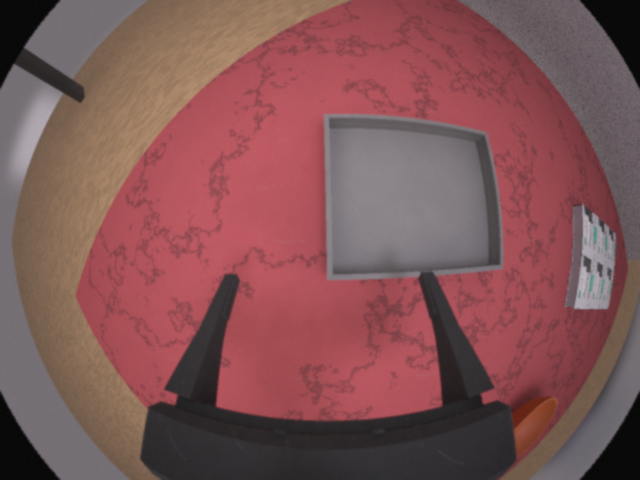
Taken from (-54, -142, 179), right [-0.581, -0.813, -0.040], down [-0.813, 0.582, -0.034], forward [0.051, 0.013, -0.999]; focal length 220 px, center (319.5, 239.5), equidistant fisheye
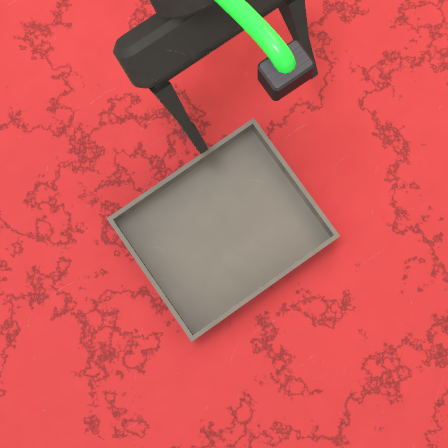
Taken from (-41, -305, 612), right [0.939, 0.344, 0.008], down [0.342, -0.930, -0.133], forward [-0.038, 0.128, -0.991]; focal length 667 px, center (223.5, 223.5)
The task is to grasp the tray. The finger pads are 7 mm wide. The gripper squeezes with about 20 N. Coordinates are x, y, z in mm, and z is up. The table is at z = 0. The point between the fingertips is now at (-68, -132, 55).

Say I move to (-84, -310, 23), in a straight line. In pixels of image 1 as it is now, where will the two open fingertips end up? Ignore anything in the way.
(446, 159) and (525, 174)

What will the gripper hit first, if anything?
Nothing
